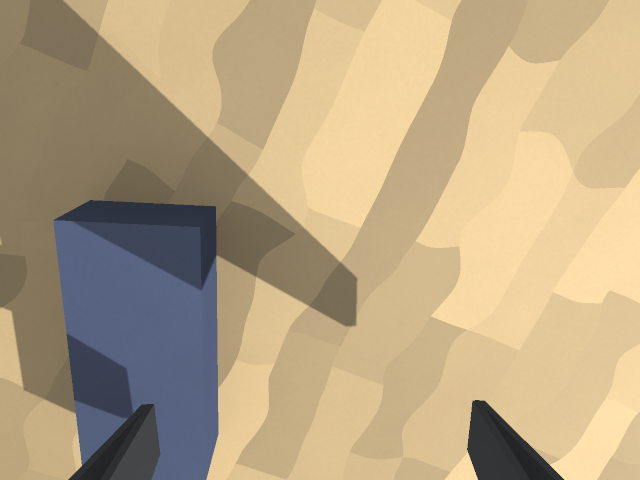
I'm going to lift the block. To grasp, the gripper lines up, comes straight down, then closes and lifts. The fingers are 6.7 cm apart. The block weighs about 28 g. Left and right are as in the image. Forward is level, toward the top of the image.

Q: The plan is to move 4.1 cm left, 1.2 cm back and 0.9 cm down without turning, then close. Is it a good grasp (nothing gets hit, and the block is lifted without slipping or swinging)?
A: Yes.

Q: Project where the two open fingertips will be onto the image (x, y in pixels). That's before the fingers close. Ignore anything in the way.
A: (1, 448) and (283, 445)

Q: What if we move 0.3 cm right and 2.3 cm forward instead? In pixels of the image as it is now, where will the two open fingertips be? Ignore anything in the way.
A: (160, 333) and (494, 330)

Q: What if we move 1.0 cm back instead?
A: (161, 466) and (465, 462)
